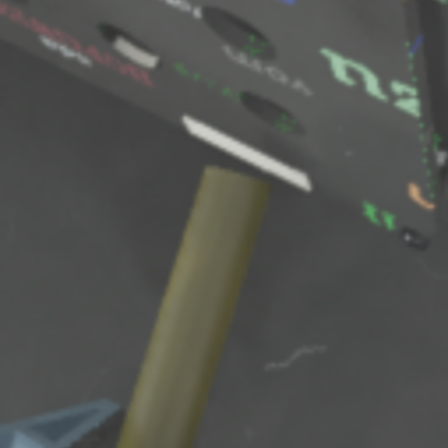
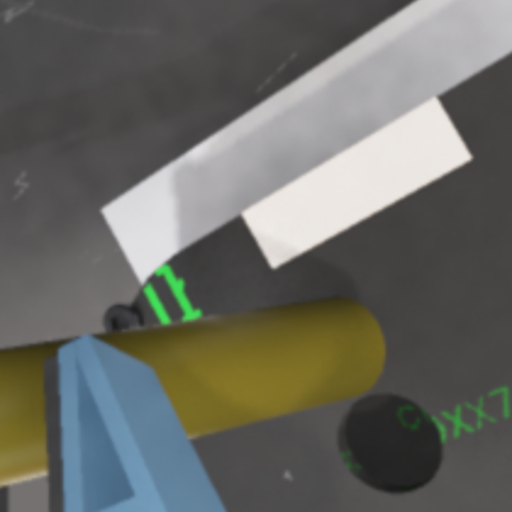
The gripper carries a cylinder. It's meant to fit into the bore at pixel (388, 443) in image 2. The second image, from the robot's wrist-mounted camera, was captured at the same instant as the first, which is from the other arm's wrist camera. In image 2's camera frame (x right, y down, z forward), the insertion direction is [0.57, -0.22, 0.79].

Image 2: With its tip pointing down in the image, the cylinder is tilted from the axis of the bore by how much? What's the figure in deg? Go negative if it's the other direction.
+4
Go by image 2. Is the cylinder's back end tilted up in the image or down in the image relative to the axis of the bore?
Up
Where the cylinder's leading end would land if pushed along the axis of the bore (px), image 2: [363, 330]
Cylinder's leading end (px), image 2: [339, 347]
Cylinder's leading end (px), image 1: [239, 176]
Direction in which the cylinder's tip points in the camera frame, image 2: [0.78, -0.10, 0.62]
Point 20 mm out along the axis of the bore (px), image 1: [217, 201]
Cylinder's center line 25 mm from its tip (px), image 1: [201, 297]
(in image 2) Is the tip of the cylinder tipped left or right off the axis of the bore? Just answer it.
Right
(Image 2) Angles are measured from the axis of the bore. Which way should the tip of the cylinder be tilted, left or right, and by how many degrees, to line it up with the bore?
Left, 16 degrees
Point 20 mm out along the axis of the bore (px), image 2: [342, 490]
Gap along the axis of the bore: 10 mm
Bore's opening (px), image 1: [272, 114]
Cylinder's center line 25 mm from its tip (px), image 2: [218, 372]
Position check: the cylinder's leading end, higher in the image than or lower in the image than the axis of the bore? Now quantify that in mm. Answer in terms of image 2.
16 mm higher
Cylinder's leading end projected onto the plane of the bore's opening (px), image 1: [264, 136]
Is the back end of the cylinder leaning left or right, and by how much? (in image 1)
Right, 15°
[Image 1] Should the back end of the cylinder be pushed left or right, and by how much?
Left, 15°
